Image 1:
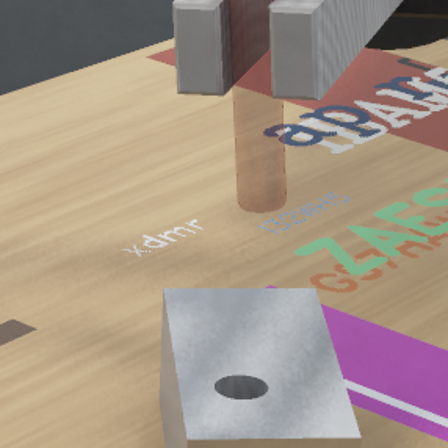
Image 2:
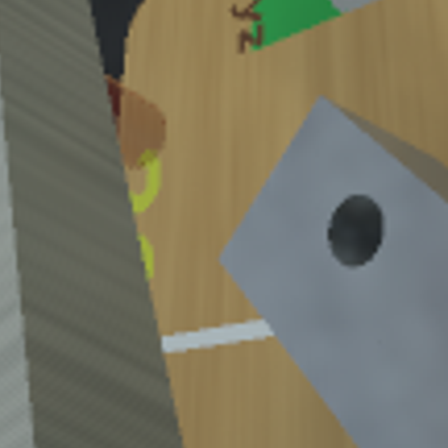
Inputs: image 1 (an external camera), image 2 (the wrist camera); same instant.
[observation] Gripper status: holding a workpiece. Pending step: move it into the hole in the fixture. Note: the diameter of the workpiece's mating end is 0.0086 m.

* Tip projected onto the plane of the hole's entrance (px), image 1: (252, 387)
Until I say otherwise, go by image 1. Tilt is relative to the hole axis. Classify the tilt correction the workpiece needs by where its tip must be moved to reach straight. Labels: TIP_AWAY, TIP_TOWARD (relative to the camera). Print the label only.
TIP_AWAY
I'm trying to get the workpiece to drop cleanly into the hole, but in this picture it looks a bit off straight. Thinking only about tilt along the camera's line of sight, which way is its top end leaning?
Away from the camera
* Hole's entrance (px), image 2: (355, 230)
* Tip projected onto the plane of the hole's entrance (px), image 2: (347, 242)
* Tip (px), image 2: (144, 138)
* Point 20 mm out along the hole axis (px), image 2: (243, 172)
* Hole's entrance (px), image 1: (241, 387)
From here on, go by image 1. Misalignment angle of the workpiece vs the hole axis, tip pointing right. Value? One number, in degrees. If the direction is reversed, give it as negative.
5.0
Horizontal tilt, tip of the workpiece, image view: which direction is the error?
Right
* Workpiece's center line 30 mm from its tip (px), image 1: (255, 39)
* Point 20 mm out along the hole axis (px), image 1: (246, 285)
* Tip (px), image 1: (262, 205)
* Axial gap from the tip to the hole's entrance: 35 mm
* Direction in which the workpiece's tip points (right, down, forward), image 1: [0.03, 0.95, 0.31]
